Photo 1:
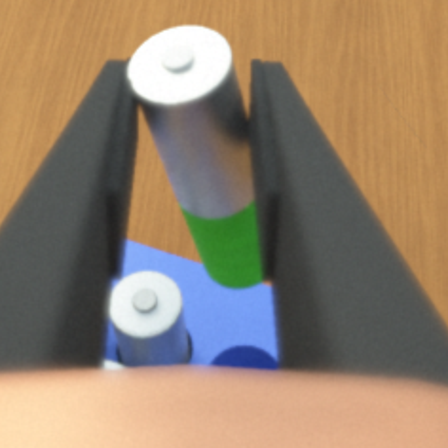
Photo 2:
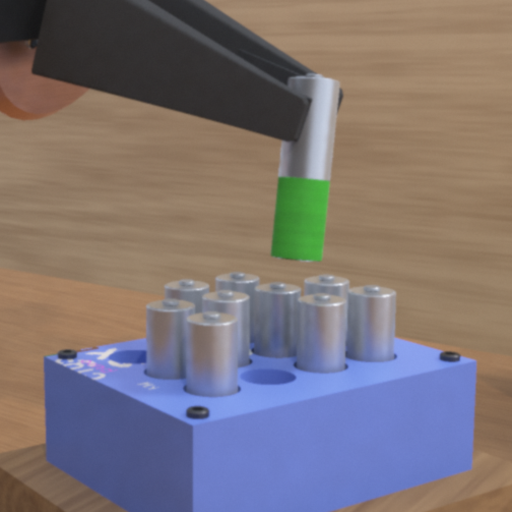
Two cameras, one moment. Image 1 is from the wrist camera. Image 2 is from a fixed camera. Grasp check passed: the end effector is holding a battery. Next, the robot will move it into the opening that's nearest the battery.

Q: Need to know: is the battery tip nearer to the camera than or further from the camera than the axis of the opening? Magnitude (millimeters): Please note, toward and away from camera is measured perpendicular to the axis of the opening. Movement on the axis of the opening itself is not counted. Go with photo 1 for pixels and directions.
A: further, 8.5 mm

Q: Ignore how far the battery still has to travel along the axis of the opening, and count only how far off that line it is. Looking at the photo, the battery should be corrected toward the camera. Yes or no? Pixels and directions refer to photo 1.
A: Yes

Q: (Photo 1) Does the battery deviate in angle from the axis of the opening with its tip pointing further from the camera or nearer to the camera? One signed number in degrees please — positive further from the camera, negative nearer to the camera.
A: -1

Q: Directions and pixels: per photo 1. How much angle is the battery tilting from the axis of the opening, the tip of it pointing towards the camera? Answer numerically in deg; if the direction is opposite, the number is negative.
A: 1

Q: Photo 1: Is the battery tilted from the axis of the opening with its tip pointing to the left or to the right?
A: right

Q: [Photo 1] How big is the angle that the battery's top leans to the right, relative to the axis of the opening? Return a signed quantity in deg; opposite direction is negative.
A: -9
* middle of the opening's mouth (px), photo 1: [244, 381]
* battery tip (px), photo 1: [242, 255]
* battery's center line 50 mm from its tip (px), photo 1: [178, 61]
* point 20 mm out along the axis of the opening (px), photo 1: [243, 337]
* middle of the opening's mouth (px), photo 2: [268, 376]
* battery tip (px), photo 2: [296, 259]
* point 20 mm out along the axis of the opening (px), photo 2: [268, 309]
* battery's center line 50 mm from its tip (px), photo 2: [314, 79]
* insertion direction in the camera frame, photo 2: [0.02, 0.98, 0.18]
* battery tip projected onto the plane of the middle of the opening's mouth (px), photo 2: [294, 381]
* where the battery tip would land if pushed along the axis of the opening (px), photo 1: [243, 343]
